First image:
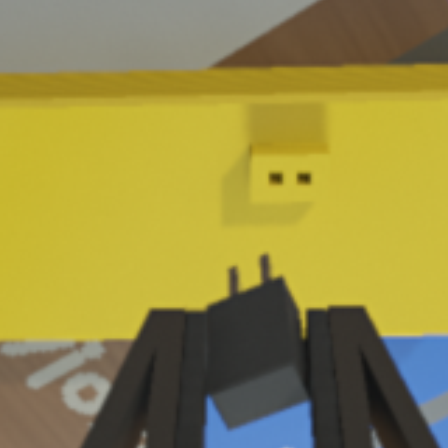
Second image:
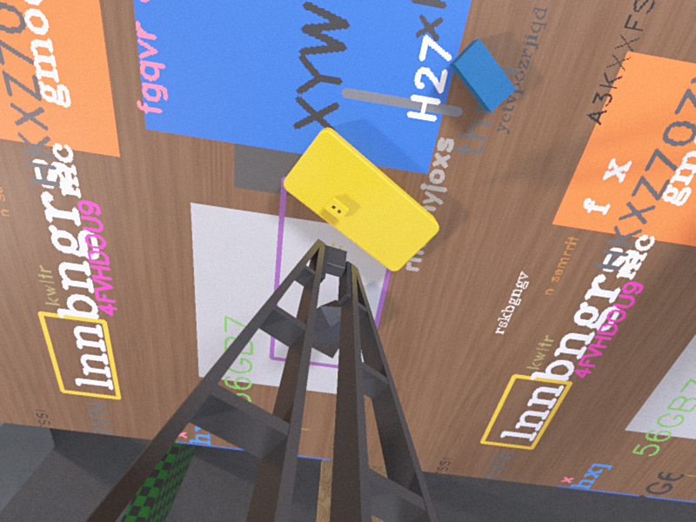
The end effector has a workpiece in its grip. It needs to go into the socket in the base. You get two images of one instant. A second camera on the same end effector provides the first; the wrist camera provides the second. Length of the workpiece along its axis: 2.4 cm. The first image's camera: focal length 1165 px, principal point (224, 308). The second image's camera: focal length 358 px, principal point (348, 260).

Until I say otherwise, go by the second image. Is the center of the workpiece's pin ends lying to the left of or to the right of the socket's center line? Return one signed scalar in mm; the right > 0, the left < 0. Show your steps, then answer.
Tip at (337, 244), socket at (336, 209)
Gap along the axis ≈ 29.2 mm
Pushed straight in, it lands at (340, 220)
Its miss has a component of 5.3 px to the right
Scale that way ≈ 2.02 px/mm
Offset = 5.3 / 2.02 = 2.6 mm
=> +2.6
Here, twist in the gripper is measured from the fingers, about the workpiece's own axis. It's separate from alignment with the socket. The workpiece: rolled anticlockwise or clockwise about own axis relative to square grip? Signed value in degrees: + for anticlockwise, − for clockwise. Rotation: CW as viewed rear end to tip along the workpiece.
+23
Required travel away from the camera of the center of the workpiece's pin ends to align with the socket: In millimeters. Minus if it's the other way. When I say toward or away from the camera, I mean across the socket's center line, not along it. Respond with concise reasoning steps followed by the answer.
The second image: tip at (337, 244), socket at (336, 209)
The first image: tip at (249, 264), socket at (290, 178)
Let g be the gap along the axis, d the offset away from the second image's camera, and s the offset to the right in the second image
s ≈ 2.6 mm
In the second image it looks 14.5 mm out along the axis: 0.32 g + 0.95 d - 0.02 s = 14.5
In the first image it looks 8.4 mm out along the axis: 0.4 g - 0.81 d + 0.43 s = 8.4
Solving: g = 29.3 mm, d = 5.5 mm
=> -5.5
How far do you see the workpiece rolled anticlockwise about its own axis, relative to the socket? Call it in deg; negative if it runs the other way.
+23
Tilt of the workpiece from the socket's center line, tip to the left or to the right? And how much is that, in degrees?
2° right
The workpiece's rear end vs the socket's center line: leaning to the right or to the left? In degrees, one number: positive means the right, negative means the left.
-2
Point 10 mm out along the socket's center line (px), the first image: (292, 212)
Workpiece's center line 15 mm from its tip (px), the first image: (256, 341)
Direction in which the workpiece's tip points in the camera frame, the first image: [-0.02, -0.50, 0.87]
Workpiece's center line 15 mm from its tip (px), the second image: (334, 259)
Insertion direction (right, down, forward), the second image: [0.02, -0.45, 0.89]
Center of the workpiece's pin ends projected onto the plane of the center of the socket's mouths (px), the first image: (249, 155)
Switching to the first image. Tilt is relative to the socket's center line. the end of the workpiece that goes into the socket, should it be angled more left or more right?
right
